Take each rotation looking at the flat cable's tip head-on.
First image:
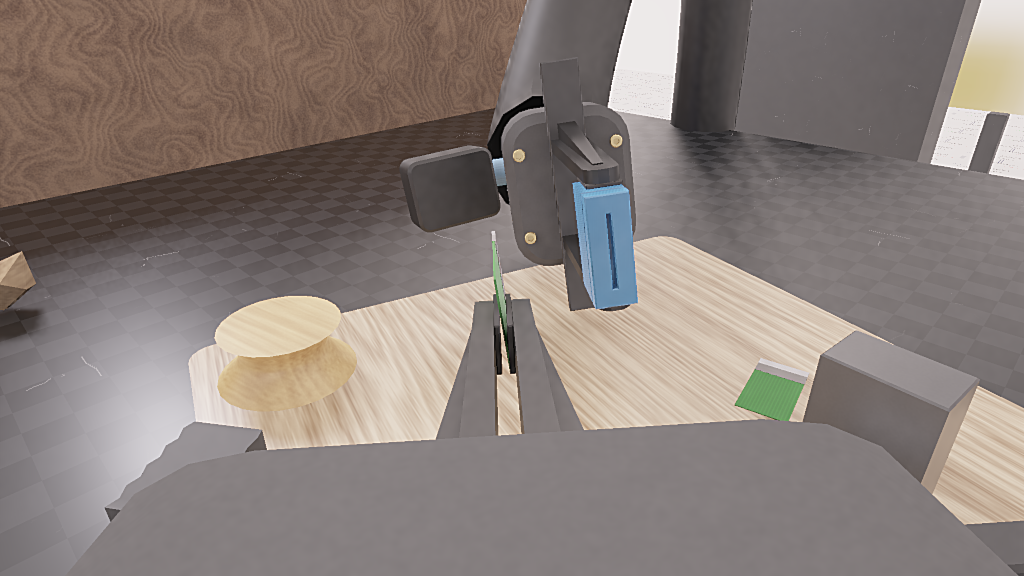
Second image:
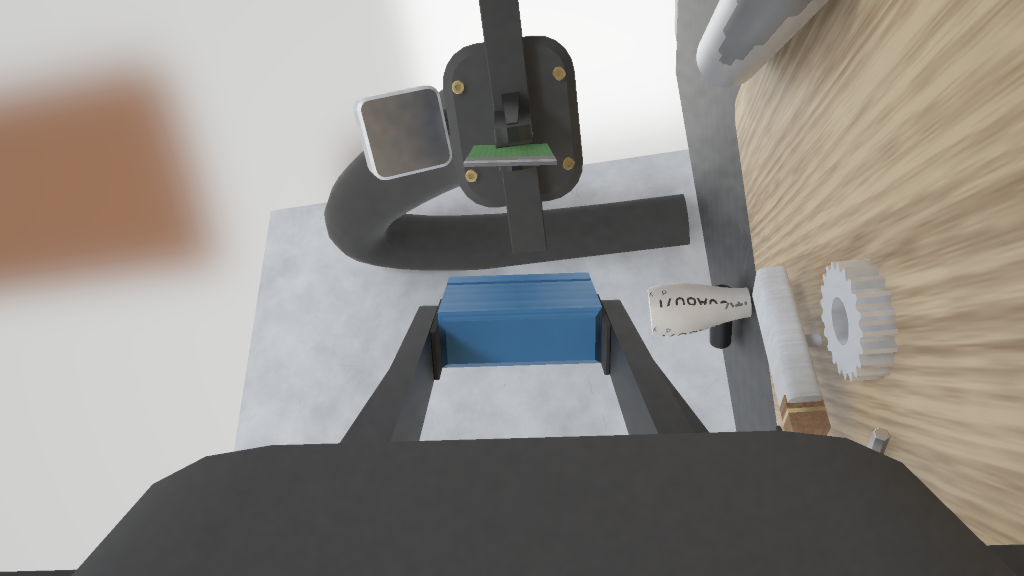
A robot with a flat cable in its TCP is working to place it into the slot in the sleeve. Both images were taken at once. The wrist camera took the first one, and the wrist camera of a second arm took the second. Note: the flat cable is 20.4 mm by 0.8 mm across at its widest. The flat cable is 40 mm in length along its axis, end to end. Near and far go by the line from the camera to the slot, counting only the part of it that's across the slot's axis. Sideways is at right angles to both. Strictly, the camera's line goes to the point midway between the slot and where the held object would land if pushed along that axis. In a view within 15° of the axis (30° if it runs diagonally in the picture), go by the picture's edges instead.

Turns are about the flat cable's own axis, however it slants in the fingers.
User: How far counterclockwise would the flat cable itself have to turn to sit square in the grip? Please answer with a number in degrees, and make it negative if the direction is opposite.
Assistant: 6
